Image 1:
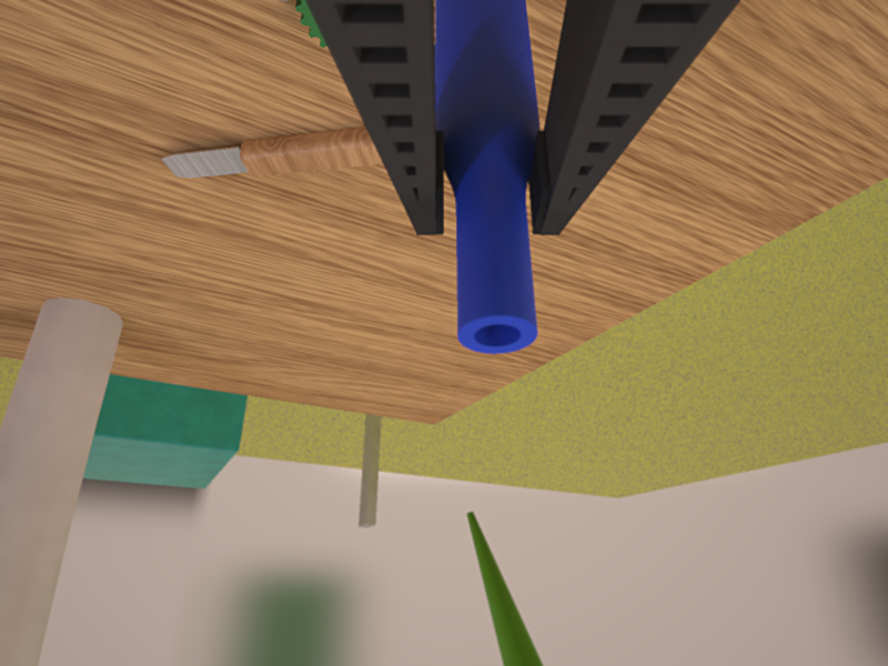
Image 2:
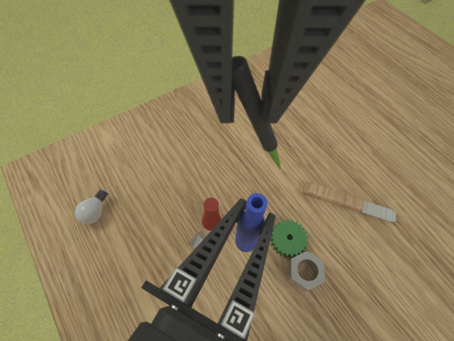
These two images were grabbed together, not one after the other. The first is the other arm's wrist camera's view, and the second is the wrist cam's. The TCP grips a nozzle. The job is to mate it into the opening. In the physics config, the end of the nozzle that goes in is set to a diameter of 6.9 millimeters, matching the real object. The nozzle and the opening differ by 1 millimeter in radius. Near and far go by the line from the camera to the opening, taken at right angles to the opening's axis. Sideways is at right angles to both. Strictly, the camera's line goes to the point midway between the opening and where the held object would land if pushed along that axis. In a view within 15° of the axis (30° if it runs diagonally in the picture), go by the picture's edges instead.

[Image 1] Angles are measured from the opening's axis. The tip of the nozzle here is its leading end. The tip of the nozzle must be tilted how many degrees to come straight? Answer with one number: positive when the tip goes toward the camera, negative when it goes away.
+8.6°

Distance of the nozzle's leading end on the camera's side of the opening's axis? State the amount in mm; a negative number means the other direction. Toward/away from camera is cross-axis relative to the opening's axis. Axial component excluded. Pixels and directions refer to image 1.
-17

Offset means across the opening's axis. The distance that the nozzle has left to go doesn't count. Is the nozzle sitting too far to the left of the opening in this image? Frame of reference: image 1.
Yes

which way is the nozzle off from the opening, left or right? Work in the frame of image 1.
left

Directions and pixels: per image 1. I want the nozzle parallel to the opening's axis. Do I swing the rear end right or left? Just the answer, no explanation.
left

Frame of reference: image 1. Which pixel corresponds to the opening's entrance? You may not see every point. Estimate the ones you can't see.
(497, 335)

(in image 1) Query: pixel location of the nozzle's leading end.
(470, 513)

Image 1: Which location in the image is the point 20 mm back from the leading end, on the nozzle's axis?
(508, 623)

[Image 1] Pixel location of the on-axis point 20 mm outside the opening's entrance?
(502, 439)

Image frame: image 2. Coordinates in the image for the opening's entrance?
(257, 202)

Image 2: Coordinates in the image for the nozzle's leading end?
(280, 168)

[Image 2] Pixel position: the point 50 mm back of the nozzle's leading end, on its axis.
(262, 127)

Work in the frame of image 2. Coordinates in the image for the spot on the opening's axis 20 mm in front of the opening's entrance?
(260, 192)

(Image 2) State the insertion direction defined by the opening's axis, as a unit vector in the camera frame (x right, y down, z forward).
[-0.01, 0.44, 0.90]

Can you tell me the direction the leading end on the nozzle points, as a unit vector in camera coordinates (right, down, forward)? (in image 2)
[0.33, 0.41, 0.85]

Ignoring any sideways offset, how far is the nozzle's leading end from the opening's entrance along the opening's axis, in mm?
29 mm

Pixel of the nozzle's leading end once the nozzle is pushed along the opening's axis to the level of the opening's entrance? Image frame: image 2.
(273, 185)

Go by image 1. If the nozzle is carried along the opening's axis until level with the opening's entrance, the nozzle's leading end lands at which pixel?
(467, 374)

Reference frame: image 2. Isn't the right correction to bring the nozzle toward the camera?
Yes

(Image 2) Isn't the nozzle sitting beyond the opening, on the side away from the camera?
Yes

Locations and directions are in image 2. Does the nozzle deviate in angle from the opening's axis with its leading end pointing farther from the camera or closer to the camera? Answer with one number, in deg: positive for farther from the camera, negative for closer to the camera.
+7.5

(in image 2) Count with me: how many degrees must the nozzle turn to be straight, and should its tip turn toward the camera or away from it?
7.5 degrees, toward the camera.
